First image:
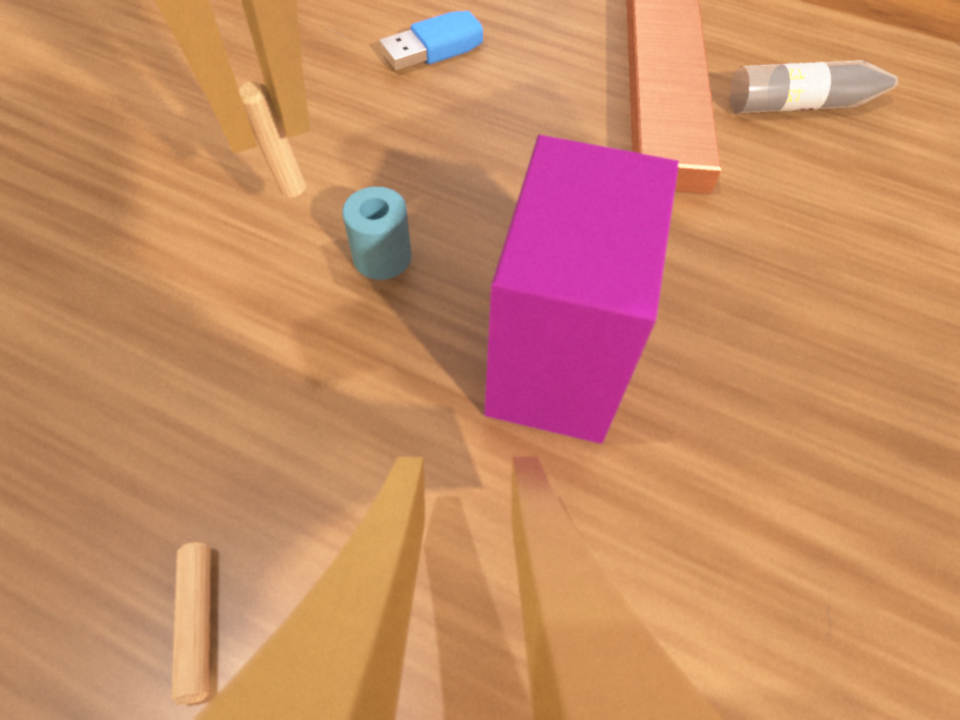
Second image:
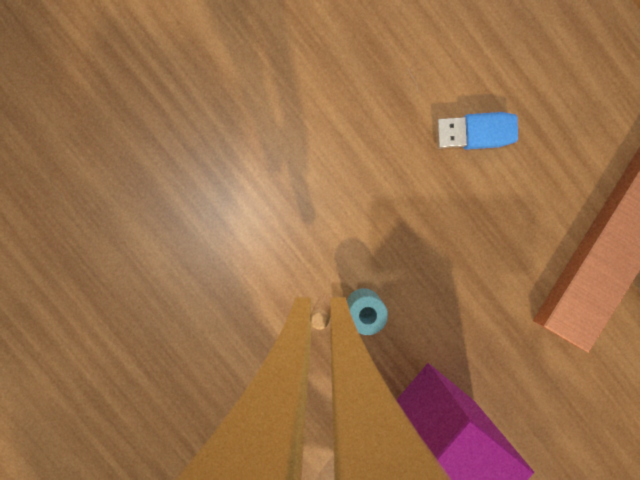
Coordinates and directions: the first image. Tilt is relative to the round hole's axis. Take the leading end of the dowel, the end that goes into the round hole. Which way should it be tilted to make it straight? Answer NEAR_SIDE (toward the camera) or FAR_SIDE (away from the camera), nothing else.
NEAR_SIDE
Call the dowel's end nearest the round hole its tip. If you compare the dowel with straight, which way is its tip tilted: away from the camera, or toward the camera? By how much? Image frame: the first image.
Away from the camera, 2 degrees
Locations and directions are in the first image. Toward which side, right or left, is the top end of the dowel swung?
left
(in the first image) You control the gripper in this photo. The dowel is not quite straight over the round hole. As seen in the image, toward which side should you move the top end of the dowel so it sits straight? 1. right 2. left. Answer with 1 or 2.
1
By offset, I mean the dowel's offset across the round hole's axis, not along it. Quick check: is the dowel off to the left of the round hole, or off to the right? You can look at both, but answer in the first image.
It's off to the left.
